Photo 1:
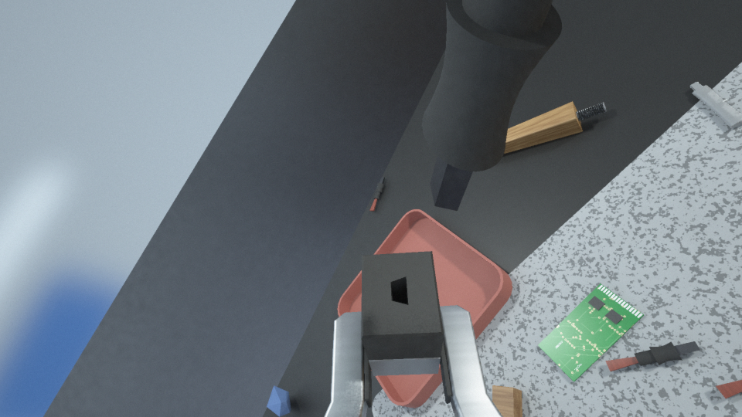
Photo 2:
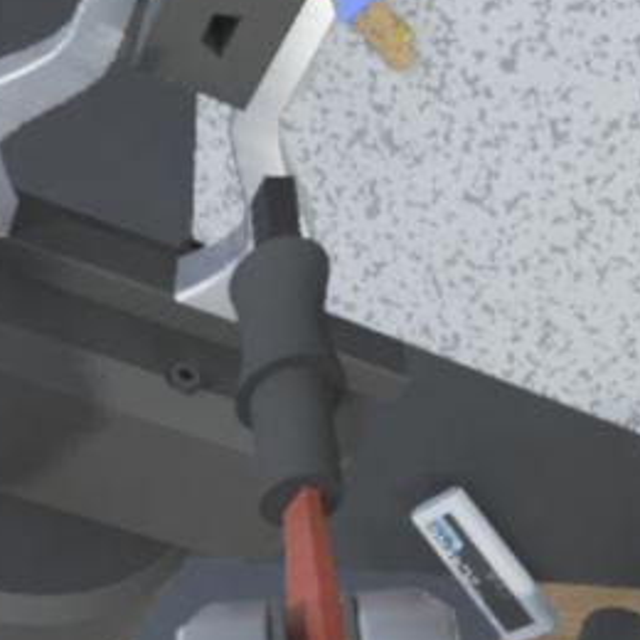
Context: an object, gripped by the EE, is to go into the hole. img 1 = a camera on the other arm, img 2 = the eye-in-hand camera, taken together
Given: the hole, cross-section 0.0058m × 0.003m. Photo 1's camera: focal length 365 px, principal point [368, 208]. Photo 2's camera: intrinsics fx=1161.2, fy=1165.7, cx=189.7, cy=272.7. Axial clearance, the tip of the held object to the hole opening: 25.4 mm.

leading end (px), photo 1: [442, 195]
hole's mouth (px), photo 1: [399, 290]
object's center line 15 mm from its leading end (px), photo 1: [472, 100]
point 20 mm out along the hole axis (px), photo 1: [393, 226]
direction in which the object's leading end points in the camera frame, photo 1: [-0.03, 0.58, 0.81]
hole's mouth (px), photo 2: [219, 32]
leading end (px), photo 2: [270, 191]
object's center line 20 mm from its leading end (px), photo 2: [287, 359]
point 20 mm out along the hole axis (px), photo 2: [207, 137]
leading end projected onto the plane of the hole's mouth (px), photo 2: [275, 52]
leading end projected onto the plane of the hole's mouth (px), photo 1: [435, 286]

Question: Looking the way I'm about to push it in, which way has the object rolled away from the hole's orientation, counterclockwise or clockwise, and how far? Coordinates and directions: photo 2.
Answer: Counterclockwise, 3°.

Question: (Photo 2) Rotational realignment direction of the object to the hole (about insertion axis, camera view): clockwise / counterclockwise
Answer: clockwise

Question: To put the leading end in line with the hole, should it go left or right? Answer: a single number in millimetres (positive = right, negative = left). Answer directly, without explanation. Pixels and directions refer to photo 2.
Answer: -6

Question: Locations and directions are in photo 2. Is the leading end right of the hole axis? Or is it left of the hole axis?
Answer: right

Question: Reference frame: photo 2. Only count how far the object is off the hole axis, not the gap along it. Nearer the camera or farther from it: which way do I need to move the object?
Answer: Nearer the camera.

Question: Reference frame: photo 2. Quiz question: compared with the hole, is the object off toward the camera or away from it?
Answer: Away from it

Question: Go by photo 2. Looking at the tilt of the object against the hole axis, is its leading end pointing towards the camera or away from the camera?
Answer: towards

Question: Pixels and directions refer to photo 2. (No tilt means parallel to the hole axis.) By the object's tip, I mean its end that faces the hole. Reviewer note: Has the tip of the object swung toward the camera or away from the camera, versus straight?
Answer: The tip has swung 6° toward the camera.

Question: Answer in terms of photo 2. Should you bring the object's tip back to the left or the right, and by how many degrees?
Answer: The right, 6°
